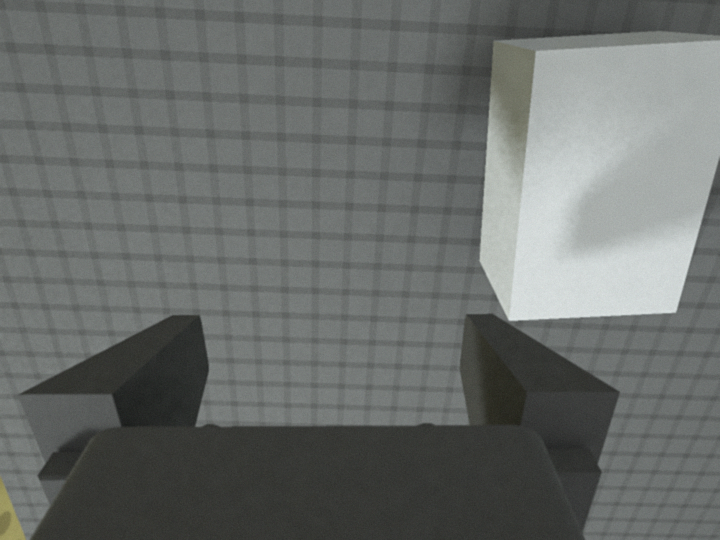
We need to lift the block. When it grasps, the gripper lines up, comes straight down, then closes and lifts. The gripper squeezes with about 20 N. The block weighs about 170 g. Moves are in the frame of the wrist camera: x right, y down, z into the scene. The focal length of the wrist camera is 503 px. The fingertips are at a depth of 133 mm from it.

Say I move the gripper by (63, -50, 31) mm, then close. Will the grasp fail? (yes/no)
yes
